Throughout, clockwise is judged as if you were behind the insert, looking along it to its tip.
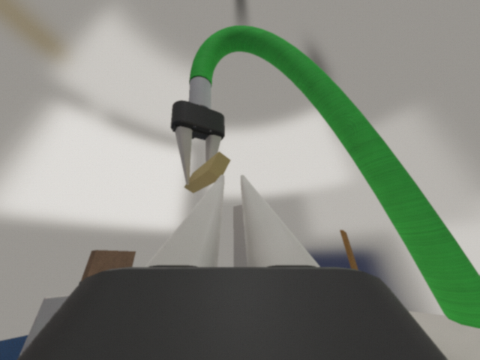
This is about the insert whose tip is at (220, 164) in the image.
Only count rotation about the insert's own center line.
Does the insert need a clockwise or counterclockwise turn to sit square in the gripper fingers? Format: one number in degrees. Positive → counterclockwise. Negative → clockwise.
-28

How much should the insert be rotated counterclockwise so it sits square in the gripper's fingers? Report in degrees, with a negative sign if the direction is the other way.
-28
